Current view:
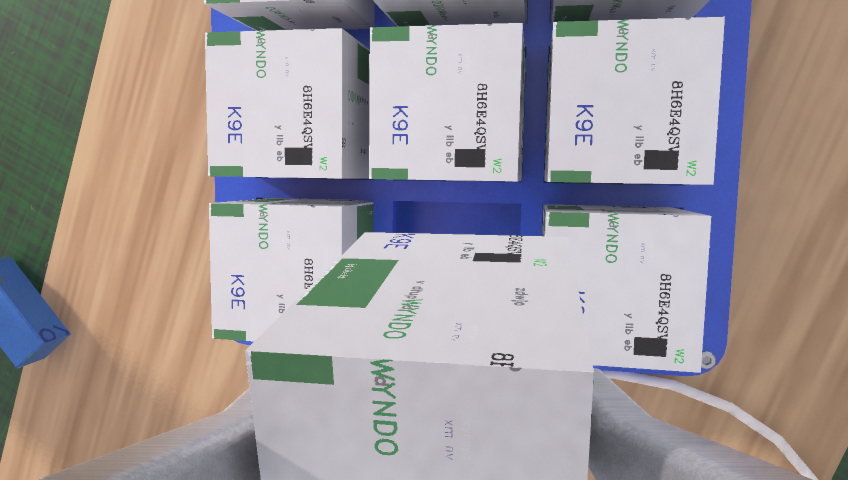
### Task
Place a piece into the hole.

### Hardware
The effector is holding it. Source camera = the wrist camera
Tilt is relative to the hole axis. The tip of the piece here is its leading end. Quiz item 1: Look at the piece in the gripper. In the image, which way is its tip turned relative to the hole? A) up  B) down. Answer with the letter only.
A
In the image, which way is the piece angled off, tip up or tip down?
Tip up
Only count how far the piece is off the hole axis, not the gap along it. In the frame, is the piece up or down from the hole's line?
It's down from the line in the frame.
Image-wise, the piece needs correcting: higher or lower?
Higher
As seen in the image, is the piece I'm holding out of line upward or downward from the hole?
downward
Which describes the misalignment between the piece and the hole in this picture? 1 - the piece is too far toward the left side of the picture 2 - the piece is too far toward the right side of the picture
2
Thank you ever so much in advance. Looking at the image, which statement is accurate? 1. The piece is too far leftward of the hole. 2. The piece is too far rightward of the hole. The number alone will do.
2
